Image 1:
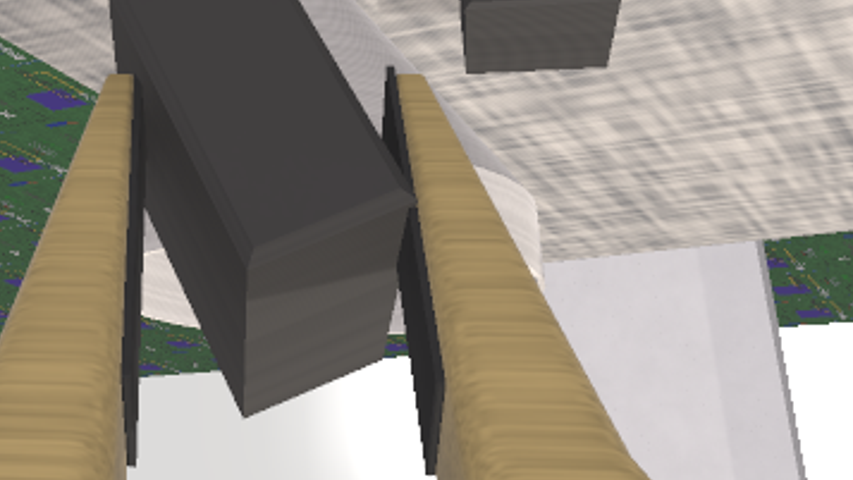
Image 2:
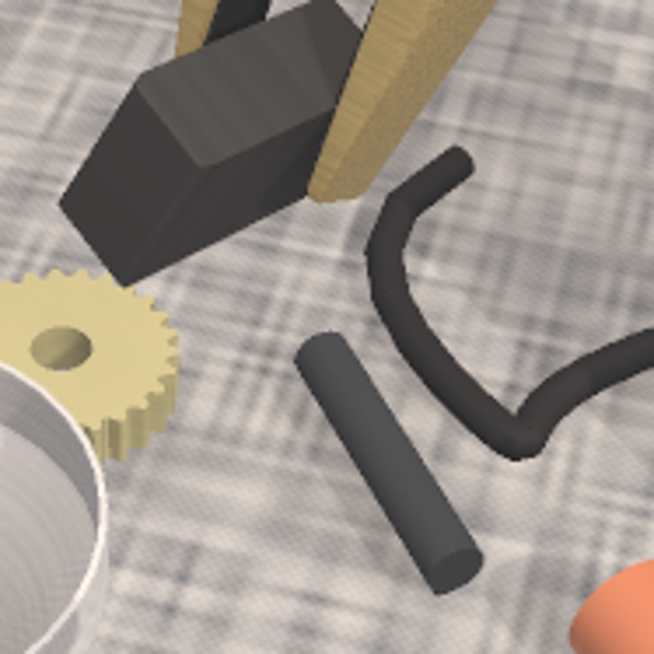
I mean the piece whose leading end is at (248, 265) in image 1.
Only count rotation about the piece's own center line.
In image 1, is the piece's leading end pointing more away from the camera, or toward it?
Away
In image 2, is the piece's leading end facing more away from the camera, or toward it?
Toward
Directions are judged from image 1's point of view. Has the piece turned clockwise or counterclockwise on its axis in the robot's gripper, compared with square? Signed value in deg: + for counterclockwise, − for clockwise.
+24
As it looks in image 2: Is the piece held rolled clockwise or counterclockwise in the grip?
Clockwise
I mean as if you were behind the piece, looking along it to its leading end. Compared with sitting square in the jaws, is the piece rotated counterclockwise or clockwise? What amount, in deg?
24 degrees counterclockwise
